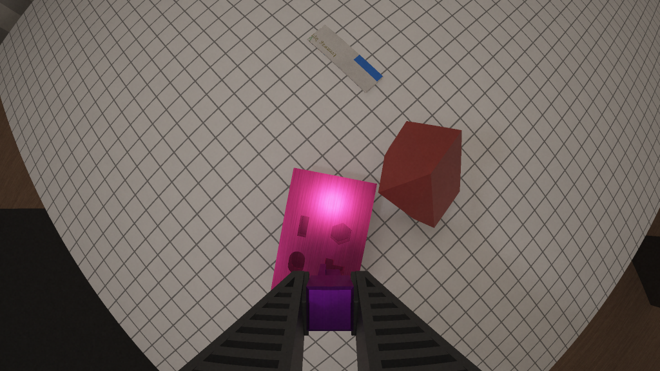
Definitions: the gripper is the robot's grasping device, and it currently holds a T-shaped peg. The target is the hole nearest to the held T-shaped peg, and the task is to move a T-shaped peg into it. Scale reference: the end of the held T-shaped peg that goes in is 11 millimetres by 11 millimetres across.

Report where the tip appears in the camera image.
(329, 272)

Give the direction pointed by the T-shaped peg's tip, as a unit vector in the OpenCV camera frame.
[0.00, 0.13, 0.99]

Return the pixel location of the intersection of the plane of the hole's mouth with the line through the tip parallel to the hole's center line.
(330, 267)

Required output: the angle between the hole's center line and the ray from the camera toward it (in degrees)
12 degrees

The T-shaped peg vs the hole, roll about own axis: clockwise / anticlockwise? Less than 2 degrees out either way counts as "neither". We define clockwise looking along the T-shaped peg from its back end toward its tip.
anticlockwise

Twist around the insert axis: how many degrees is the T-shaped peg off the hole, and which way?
11°, counterclockwise

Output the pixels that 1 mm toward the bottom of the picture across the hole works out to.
1.5

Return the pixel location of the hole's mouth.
(333, 269)

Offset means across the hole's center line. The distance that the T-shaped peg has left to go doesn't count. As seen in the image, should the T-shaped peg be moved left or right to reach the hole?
Right

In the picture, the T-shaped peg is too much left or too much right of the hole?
Too much left

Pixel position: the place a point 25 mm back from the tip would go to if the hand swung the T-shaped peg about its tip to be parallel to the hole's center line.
(329, 283)

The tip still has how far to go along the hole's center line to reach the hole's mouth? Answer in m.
Hard to tell when looking along the axis: about 0.0100 to 0.0320 m. A look from the side would help.

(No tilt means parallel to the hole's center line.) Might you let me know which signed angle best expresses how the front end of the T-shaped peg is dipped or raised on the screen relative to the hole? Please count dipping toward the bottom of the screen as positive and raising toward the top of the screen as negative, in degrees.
+5°

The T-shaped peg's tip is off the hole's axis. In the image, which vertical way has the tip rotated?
Down

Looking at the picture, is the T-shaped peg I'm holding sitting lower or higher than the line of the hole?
higher

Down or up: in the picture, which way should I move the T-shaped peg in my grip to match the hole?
down
